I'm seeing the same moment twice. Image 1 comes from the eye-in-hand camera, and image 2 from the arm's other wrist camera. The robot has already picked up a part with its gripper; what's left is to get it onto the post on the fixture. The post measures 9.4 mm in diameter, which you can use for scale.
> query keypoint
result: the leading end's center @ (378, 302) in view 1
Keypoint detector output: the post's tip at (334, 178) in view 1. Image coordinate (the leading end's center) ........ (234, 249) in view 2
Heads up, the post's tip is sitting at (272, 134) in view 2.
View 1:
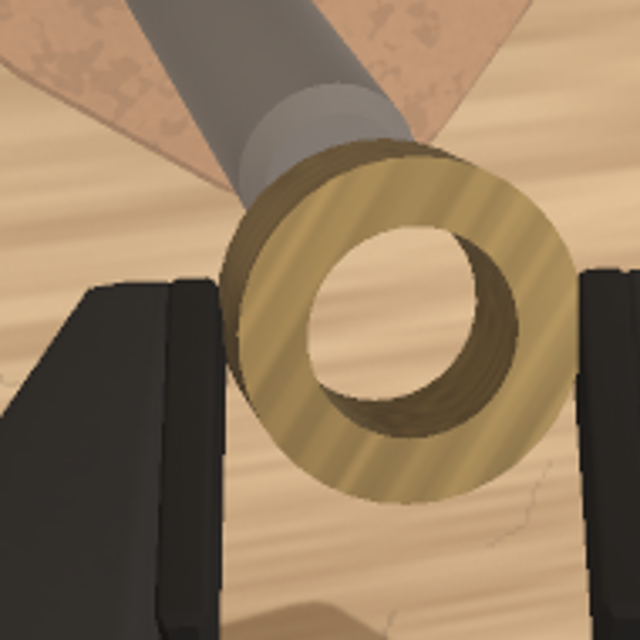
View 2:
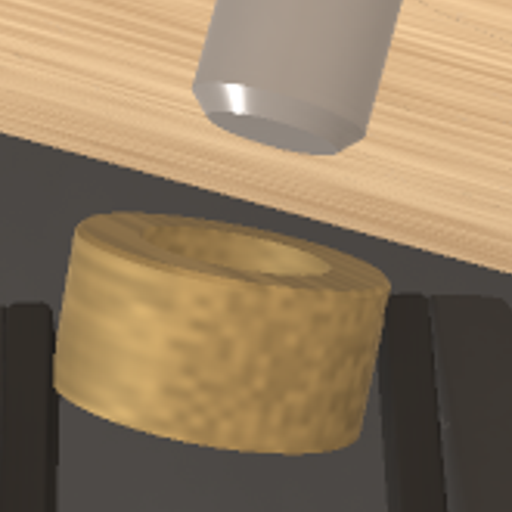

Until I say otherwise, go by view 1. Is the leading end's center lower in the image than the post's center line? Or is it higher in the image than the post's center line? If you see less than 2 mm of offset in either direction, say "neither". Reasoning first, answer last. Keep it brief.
Leading end at (378, 302), post at (334, 178)
Gap along the axis ≈ 6.8 mm
Pushed straight on, it lands at (340, 242)
Its miss has a component of 64.7 px down in the image
Scale that way ≈ 17.72 px/mm
Offset = 64.7 / 17.72 = 3.7 mm
Final answer: lower

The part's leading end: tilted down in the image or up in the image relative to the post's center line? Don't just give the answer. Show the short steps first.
Leading end at (378, 302)
10 mm back along its center line: (423, 342)
If it were straight, that would be at (443, 402)
The difference has a component of 57.6 px up in the image
At about 19.32 px/mm, that's 57.6 / 19.32 = 3.0 mm
Its tail end leans asin(3.0 / 10) = 17° that way, so its leading end points down in the image
Final answer: down

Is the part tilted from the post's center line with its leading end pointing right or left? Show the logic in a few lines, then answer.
Leading end at (378, 302)
10 mm back along its center line: (423, 342)
If it were straight, that would be at (443, 402)
The difference has a component of 17.7 px left
At about 21.42 px/mm, that's 17.7 / 21.42 = 0.8 mm
Its tail end leans asin(0.8 / 10) = 5° that way, so its leading end points right
Final answer: right

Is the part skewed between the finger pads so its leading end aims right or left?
left

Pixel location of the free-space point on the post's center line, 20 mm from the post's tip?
(461, 366)

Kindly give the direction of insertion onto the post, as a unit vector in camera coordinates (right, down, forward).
[-0.29, -0.50, 0.81]

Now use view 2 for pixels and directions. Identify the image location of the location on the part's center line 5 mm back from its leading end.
(216, 345)

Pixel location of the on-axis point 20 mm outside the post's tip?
(170, 503)

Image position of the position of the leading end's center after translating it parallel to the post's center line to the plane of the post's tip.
(270, 119)

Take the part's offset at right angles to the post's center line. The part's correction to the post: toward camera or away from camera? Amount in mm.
Away from camera, 3.7 mm.
